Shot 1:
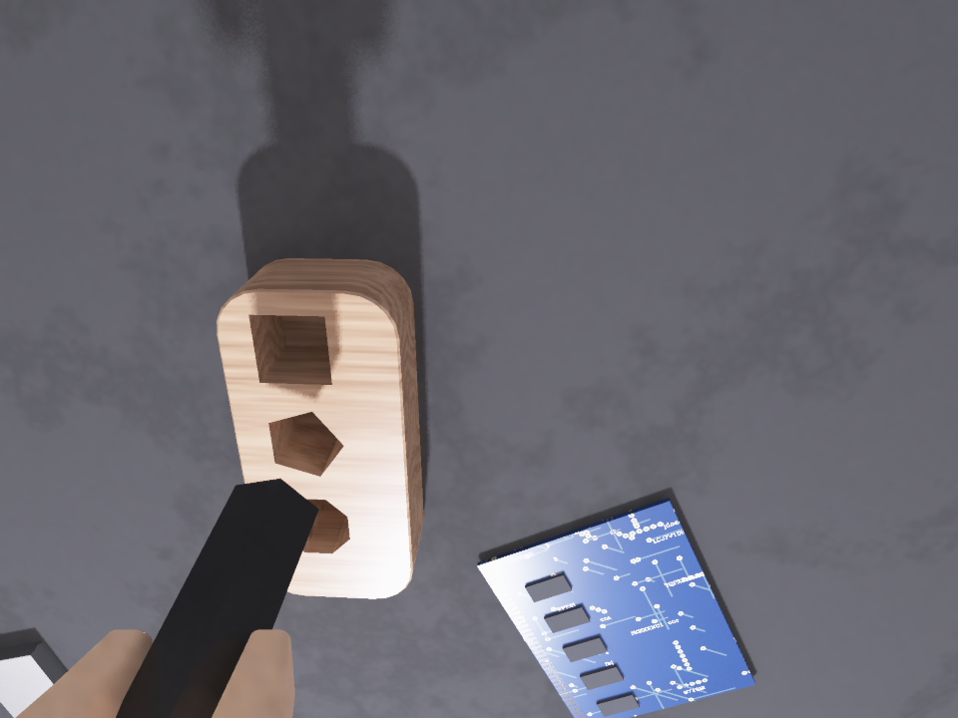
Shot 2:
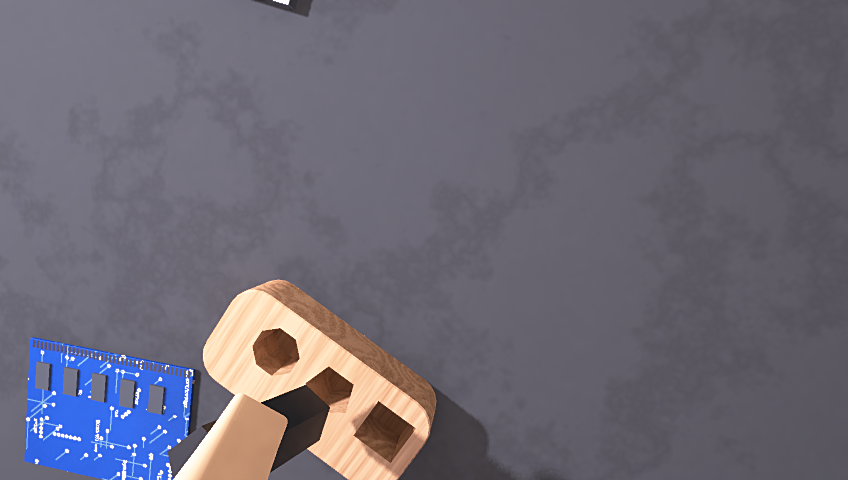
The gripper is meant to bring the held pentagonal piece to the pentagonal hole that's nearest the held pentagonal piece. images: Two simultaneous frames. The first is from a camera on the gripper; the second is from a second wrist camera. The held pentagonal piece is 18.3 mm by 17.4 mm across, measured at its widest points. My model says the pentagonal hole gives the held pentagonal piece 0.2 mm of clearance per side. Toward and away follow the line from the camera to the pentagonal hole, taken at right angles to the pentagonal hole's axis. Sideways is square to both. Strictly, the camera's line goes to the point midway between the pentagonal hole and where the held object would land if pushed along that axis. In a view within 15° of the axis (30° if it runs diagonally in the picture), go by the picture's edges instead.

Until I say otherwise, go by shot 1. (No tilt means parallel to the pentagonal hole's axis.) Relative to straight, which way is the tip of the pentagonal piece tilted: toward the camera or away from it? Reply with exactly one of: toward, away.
toward
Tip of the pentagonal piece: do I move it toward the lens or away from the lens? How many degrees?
Away from the lens, 13°
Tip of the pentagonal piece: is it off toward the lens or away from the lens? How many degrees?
Toward the lens, 13°
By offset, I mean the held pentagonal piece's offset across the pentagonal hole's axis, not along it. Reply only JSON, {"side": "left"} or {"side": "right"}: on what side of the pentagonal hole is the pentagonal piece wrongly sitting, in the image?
{"side": "right"}
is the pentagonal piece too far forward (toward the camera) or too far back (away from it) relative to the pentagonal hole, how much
too far back, 1.7 mm
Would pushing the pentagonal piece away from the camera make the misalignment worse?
Yes
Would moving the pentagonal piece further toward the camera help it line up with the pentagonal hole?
Yes
